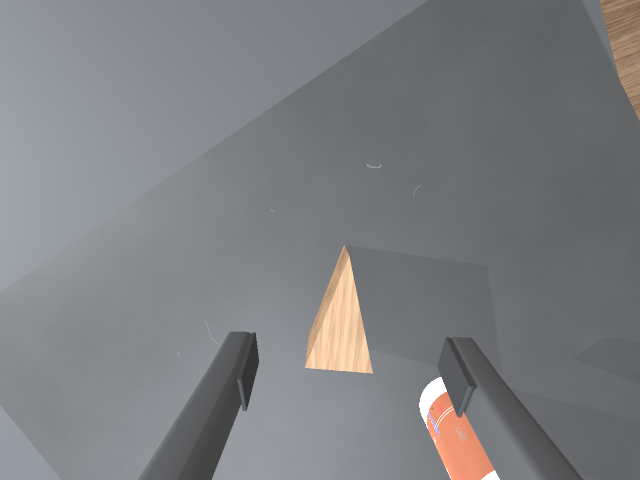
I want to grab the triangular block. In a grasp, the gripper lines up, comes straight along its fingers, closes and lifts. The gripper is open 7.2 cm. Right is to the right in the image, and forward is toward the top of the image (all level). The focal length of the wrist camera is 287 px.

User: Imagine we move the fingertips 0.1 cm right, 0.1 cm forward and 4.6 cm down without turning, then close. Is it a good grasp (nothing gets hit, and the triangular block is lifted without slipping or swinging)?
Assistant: Yes

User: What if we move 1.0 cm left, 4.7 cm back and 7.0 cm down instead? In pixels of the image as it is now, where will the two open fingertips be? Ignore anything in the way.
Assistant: [268, 362] and [378, 365]

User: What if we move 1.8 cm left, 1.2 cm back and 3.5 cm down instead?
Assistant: [239, 336] and [377, 340]
